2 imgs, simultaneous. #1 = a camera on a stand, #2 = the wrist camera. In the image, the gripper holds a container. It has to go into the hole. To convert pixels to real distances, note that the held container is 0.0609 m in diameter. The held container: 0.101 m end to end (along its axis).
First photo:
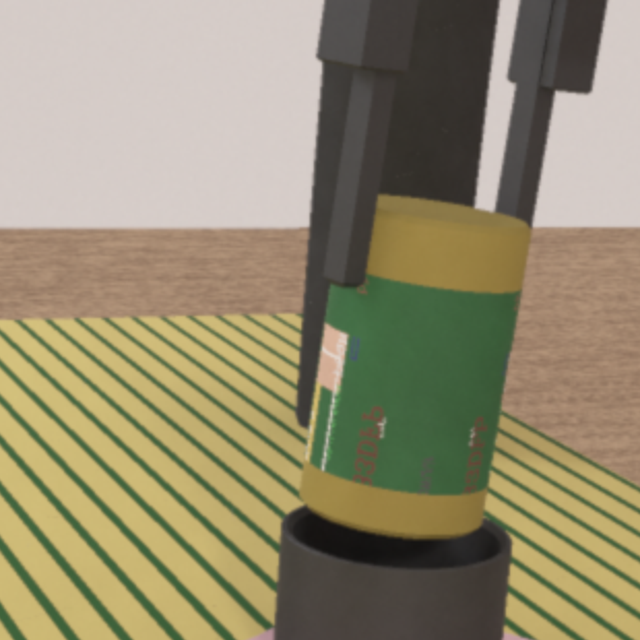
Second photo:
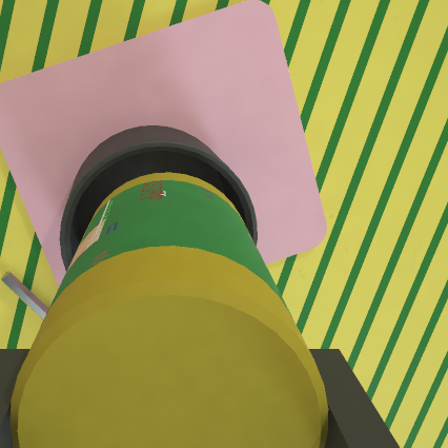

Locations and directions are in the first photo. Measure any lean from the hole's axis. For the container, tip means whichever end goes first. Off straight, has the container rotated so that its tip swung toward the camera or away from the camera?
Toward the camera

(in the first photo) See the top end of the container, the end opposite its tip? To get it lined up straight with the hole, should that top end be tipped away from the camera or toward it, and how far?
Toward the camera, 3 degrees.

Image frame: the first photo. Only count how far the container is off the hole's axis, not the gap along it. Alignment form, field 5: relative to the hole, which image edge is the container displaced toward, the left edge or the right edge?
Left edge

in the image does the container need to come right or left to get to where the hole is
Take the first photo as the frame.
right

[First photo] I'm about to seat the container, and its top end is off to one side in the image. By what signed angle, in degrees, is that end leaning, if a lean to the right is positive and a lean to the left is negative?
4°
